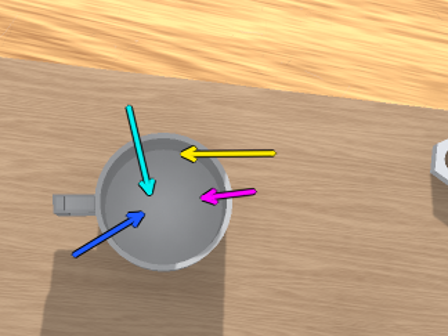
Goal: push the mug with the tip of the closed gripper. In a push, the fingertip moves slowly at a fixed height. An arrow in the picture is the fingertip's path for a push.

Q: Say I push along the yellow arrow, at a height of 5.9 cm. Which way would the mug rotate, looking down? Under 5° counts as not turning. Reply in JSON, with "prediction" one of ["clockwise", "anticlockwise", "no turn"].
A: {"prediction": "anticlockwise"}
